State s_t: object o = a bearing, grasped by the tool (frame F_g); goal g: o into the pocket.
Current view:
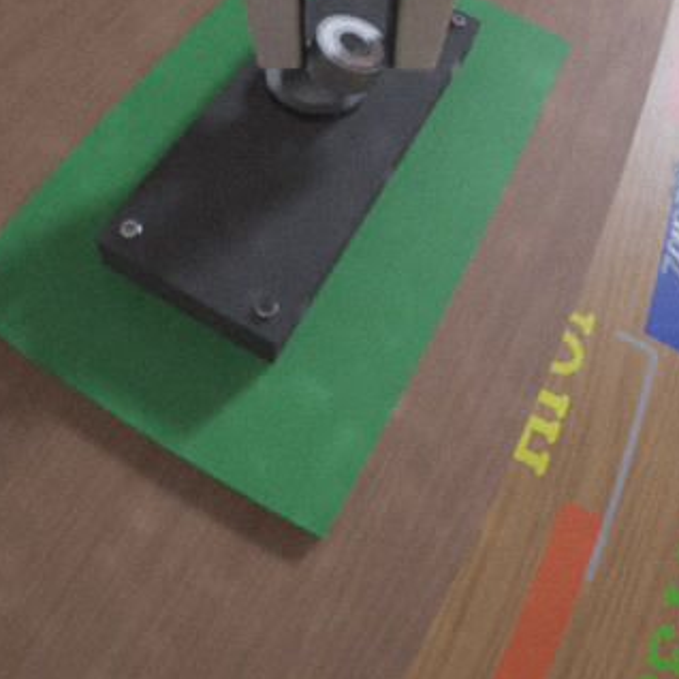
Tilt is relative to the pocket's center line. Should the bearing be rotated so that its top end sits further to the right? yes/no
no

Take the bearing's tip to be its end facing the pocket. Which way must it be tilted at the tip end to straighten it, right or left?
right

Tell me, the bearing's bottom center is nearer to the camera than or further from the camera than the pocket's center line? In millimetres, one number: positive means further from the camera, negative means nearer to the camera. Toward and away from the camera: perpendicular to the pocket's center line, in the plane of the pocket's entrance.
-1.6
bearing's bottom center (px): (341, 66)
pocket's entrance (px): (317, 75)
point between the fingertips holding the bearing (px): (347, 52)
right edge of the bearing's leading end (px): (376, 78)
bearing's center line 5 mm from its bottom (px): (348, 52)
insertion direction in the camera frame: [-0.13, 0.49, 0.86]
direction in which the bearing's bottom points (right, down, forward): [-0.31, 0.46, 0.83]

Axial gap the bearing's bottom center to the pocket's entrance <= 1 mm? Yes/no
no
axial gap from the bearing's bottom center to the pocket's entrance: 5.9 mm
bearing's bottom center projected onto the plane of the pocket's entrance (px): (337, 83)
